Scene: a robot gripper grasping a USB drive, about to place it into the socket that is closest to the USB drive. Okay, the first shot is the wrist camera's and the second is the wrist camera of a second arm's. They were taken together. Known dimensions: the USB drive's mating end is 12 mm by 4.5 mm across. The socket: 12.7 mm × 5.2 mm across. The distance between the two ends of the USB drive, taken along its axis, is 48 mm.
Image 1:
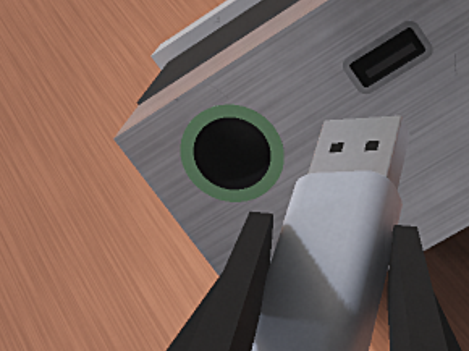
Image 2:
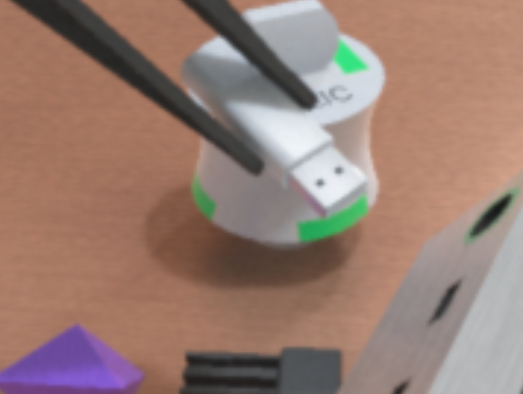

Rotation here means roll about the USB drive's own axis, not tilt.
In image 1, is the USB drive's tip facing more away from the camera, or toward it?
Away

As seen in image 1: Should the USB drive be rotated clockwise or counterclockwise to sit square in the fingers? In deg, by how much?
Clockwise, 22°

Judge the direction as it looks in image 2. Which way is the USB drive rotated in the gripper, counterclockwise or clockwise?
Clockwise

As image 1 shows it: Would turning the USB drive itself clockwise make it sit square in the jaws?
Yes

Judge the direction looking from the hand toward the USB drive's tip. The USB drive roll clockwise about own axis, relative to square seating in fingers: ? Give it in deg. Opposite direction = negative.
-22
